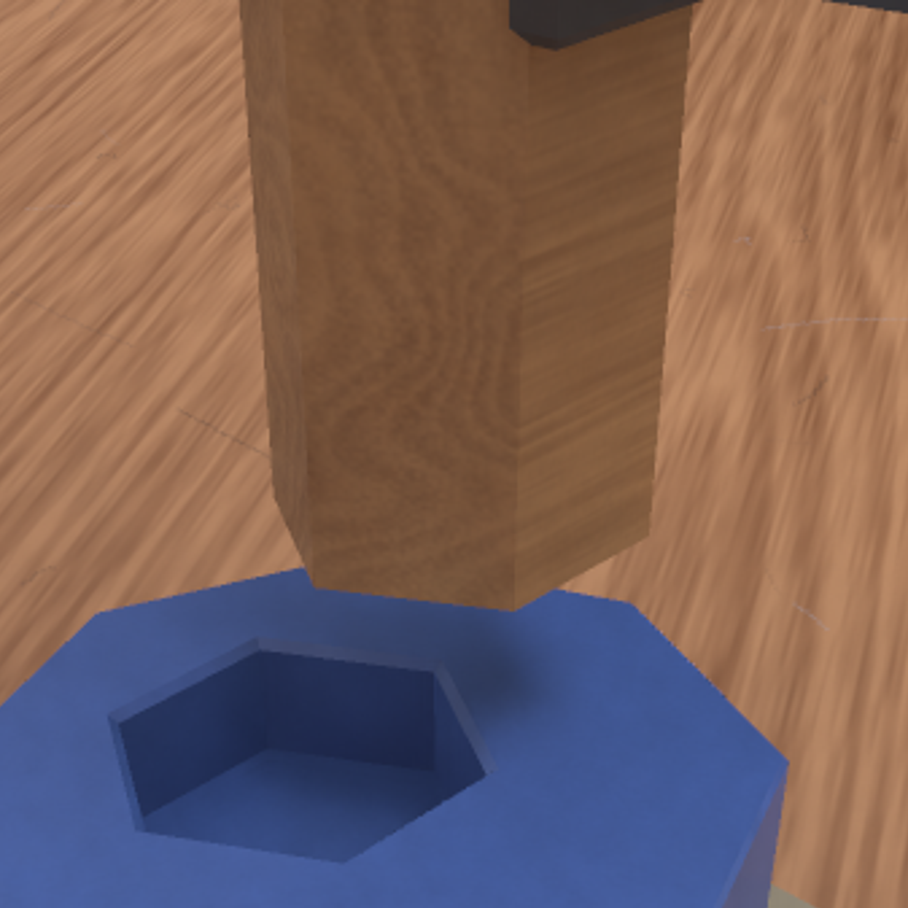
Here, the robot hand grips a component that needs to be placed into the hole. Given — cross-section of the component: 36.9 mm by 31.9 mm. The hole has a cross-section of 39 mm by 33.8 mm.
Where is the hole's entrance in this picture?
(297, 740)
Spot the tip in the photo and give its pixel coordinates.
(456, 515)
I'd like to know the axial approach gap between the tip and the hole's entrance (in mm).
20
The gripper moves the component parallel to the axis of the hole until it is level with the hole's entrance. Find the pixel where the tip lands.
(455, 696)
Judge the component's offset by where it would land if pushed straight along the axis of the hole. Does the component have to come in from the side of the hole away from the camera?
Yes
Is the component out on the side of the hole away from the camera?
Yes
